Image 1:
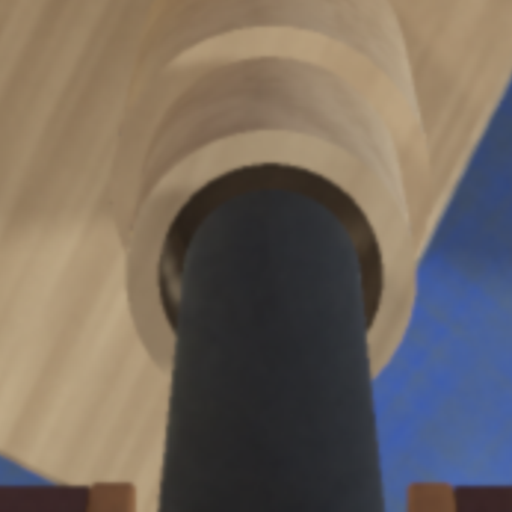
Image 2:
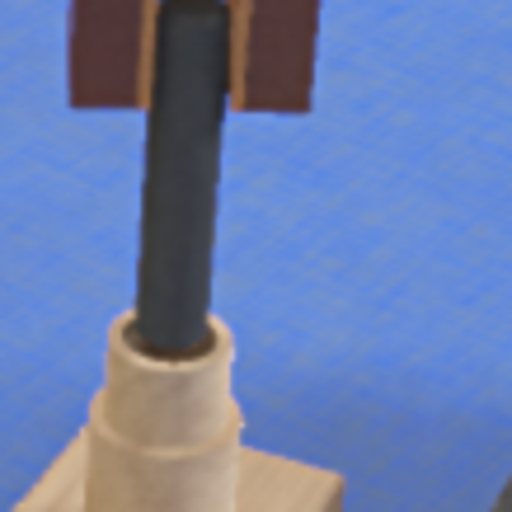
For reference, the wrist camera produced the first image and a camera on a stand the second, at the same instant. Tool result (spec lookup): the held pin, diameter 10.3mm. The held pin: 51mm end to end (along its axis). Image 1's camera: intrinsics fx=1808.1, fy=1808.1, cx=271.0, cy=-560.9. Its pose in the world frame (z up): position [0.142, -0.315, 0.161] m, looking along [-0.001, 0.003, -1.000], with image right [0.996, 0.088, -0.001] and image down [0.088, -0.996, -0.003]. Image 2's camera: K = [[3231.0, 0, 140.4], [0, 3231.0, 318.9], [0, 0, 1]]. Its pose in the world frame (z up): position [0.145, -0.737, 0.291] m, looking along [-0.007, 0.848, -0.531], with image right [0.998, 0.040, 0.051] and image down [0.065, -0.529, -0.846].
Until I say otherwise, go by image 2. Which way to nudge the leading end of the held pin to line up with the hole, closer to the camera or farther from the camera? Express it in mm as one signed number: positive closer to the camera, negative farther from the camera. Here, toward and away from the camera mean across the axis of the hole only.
0
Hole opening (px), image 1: [270, 275]
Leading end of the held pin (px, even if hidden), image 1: [271, 268]
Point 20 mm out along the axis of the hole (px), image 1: [270, 468]
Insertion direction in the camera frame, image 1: [0.00, 0.00, 1.00]
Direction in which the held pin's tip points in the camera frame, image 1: [0.00, 0.00, 1.00]
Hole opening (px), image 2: [170, 336]
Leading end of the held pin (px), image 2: [170, 333]
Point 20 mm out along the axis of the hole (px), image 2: [178, 210]
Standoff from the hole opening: 0 mm
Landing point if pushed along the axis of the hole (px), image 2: [170, 334]
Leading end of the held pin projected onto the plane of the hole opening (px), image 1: [271, 267]
